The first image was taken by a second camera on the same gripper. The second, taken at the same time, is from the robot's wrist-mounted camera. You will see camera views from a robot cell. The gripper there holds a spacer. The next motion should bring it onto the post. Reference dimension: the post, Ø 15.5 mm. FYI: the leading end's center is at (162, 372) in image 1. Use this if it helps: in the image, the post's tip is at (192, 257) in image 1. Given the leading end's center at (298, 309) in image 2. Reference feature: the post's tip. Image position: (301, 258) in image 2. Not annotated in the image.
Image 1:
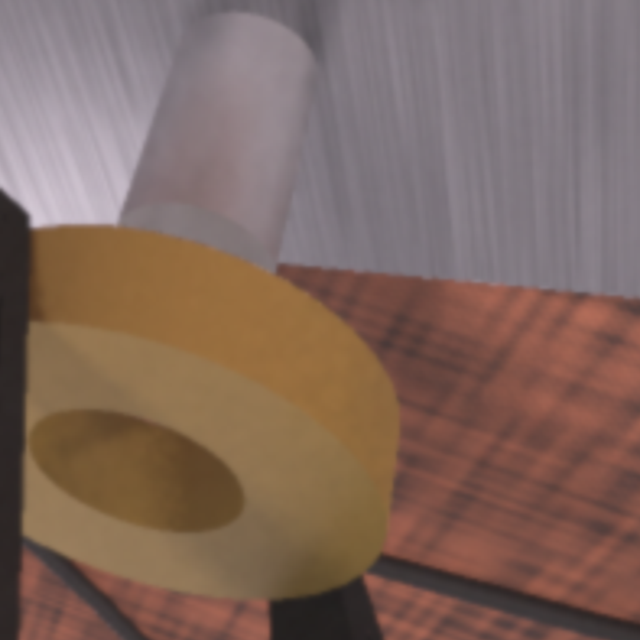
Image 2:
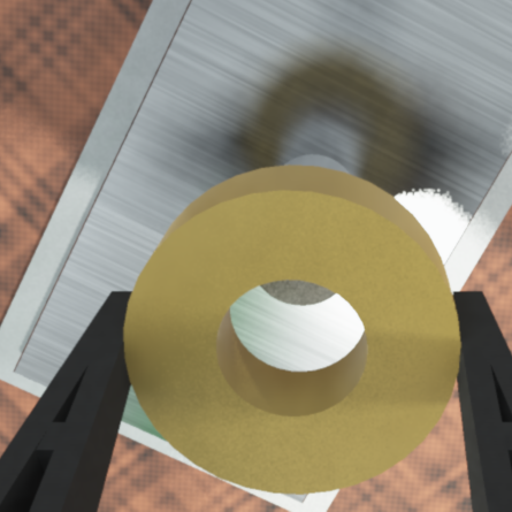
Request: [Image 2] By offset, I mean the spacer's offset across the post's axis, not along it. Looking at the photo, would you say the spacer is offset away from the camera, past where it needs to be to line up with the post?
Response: Yes

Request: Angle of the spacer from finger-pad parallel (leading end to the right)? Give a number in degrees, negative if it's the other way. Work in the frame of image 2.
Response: 1
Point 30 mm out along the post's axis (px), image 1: (101, 584)
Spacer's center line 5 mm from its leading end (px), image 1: (147, 426)
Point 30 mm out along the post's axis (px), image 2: (277, 385)
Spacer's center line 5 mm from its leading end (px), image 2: (294, 330)
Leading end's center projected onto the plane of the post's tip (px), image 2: (306, 264)
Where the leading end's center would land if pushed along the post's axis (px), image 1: (197, 250)
